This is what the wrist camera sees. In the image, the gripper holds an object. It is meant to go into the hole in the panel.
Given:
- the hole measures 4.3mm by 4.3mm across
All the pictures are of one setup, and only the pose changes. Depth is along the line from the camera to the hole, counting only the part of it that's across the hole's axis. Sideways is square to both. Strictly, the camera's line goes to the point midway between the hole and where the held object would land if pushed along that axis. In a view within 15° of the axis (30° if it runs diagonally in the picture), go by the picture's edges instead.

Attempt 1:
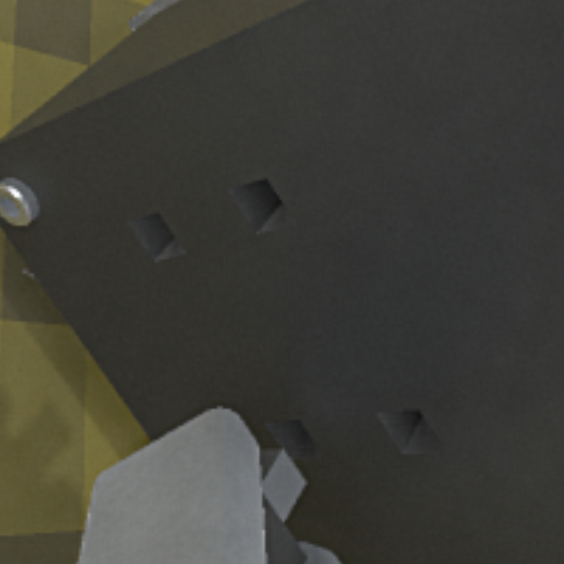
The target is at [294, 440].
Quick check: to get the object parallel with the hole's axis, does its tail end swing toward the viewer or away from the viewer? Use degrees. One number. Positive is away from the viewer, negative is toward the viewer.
0

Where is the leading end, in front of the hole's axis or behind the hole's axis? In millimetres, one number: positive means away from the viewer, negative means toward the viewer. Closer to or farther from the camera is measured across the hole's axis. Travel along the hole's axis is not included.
0.0

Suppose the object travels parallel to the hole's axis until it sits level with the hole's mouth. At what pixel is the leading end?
[294, 440]

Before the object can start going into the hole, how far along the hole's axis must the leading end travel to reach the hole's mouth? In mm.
2.9 mm

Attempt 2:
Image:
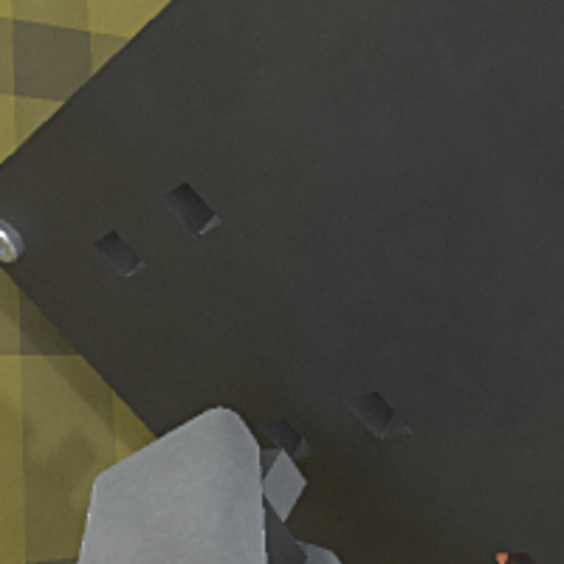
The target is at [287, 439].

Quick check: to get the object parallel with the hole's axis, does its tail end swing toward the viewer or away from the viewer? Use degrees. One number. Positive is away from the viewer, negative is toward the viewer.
4

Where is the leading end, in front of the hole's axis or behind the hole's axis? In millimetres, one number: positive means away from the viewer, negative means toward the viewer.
-1.3

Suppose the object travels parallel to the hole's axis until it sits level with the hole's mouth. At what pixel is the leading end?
[296, 437]

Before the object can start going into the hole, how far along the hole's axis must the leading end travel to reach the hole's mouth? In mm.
3.1 mm

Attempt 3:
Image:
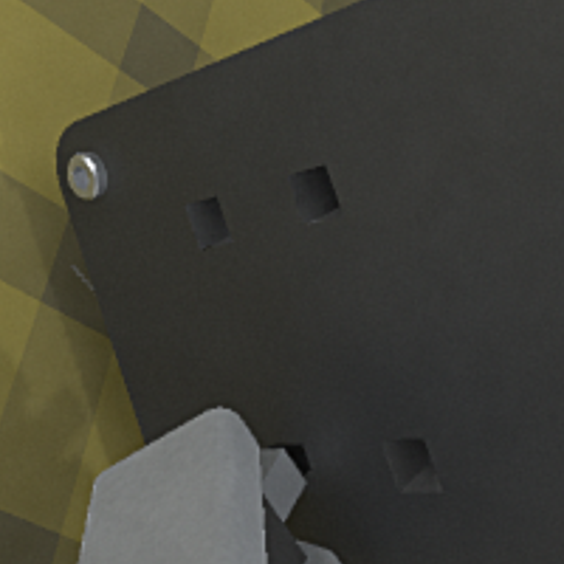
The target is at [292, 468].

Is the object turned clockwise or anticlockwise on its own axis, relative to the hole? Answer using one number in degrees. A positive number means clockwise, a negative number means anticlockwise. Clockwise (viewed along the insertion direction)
-1

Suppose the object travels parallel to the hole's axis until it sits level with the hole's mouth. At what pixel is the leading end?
[290, 457]

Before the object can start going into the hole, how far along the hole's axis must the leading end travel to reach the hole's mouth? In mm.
1.6 mm

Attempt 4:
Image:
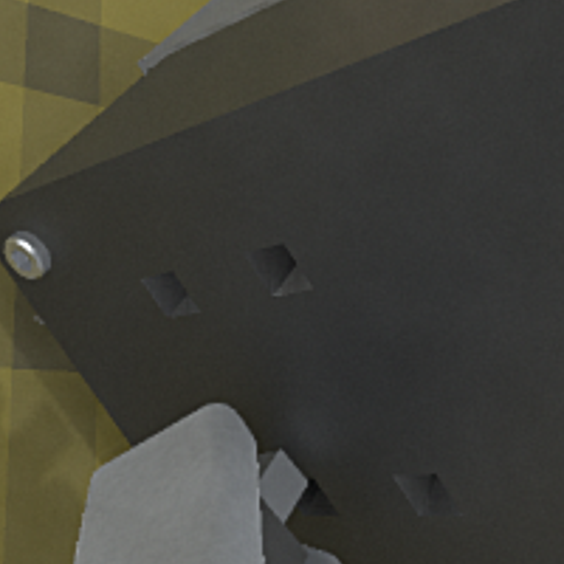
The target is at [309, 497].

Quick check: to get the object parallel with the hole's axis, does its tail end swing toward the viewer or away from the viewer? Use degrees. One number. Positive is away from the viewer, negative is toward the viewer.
-1

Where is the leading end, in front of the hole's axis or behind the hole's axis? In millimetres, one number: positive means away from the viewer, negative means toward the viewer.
-2.9

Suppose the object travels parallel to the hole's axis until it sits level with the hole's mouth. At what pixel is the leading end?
[286, 459]

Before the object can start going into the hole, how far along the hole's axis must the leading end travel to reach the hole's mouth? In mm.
1.0 mm

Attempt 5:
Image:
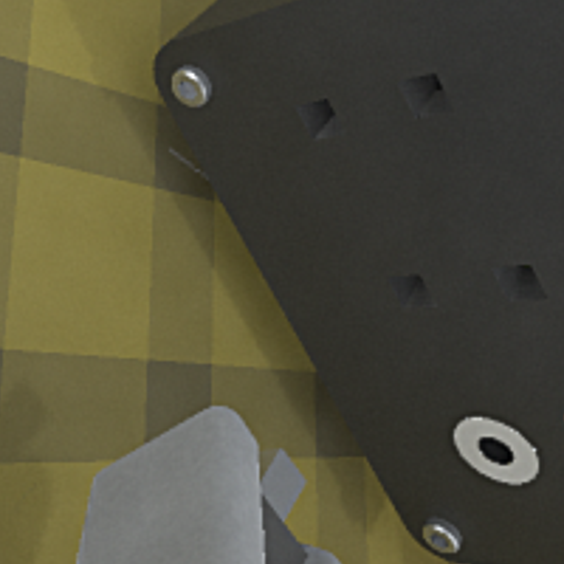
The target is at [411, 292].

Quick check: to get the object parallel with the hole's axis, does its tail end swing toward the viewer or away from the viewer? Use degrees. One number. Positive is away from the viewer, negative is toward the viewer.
0

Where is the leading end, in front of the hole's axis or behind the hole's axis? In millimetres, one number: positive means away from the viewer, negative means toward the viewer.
-4.2

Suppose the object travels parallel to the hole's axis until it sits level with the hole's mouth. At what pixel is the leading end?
[405, 256]

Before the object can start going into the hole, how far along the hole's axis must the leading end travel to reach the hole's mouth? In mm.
29.1 mm

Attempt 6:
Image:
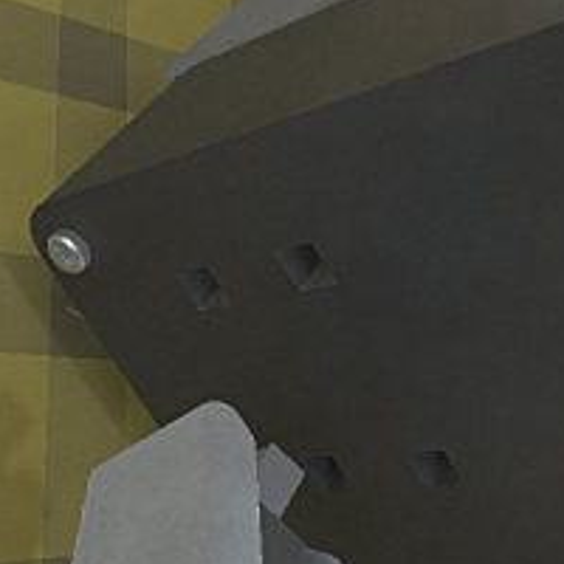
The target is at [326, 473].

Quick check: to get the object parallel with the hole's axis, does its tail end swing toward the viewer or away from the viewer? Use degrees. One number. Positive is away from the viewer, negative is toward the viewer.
-4

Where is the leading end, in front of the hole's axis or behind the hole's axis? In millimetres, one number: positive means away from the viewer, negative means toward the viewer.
-9.7

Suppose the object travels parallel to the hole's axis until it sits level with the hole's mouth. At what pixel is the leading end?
[318, 395]

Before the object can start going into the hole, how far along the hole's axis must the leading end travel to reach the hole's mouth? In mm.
7.9 mm
